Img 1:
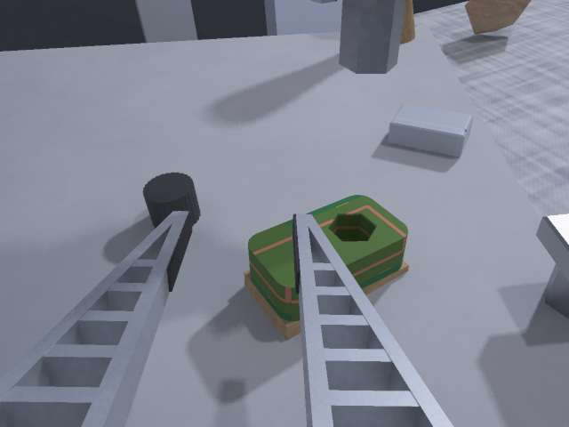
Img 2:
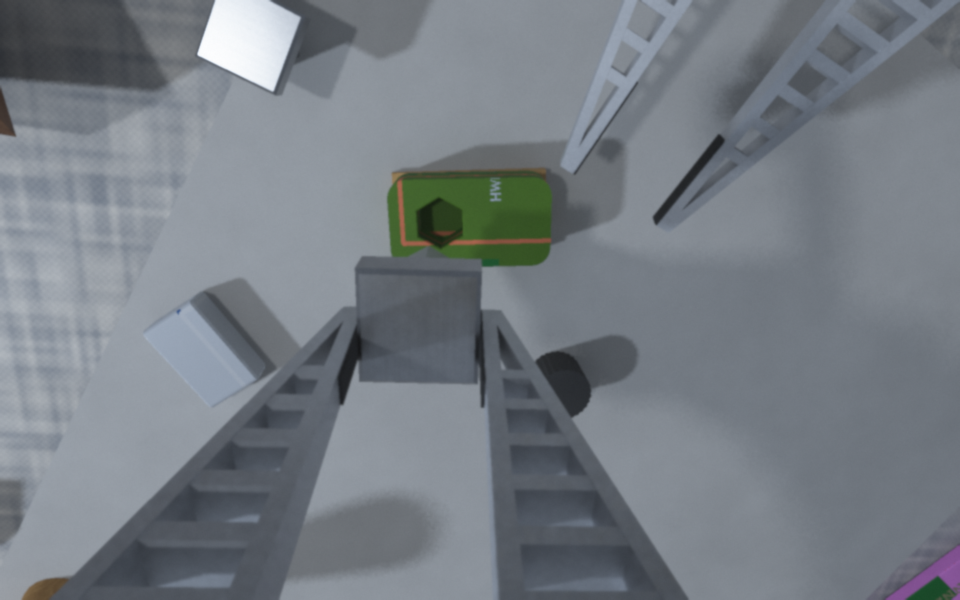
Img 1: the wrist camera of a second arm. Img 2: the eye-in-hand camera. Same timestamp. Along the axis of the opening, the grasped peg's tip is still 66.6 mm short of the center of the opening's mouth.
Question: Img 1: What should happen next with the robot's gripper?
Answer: Twist the grasped peg 3 degrees anticlockwise, as seen from its back end. Then slide it straight in.
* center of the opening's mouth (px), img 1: [352, 226]
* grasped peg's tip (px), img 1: [367, 63]
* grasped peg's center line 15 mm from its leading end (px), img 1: [372, 14]
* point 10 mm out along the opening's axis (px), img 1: [354, 206]
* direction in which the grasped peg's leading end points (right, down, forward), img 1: [0.01, 0.79, 0.61]
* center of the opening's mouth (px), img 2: [440, 223]
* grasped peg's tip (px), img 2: [428, 279]
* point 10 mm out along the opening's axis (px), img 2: [438, 229]
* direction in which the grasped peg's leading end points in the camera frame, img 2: [-0.02, -0.34, 0.94]
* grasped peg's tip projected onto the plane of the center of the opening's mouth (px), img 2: [439, 224]
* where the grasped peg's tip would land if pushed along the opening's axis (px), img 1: [352, 226]
